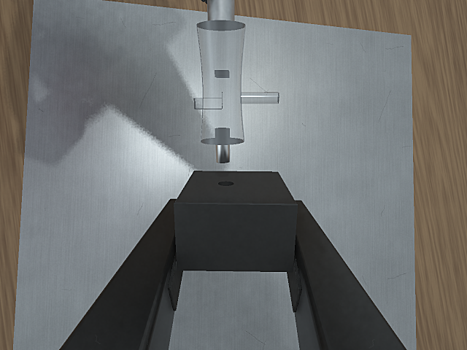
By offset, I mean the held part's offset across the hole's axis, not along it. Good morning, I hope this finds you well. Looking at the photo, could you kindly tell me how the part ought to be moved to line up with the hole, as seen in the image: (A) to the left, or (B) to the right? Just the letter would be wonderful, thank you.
B
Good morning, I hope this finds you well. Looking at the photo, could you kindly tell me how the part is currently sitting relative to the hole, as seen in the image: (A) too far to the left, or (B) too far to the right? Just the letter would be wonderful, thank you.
A
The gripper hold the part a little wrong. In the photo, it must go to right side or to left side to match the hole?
Right side
